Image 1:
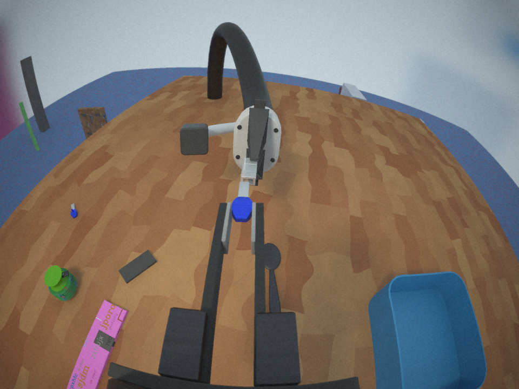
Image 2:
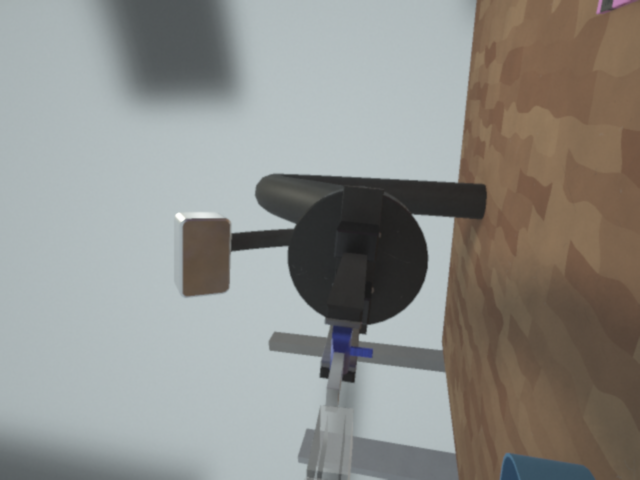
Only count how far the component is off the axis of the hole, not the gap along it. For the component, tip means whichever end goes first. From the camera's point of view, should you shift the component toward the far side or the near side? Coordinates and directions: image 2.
The far side
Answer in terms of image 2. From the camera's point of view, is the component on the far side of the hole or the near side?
The near side
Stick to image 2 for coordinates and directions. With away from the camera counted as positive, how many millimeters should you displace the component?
1.9 mm
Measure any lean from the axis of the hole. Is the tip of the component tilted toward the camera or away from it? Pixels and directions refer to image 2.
toward
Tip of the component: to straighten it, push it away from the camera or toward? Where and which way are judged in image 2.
Away
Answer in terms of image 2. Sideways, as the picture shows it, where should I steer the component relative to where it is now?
Further right
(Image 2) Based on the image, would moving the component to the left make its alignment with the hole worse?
Yes
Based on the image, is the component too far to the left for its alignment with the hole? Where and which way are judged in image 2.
Yes
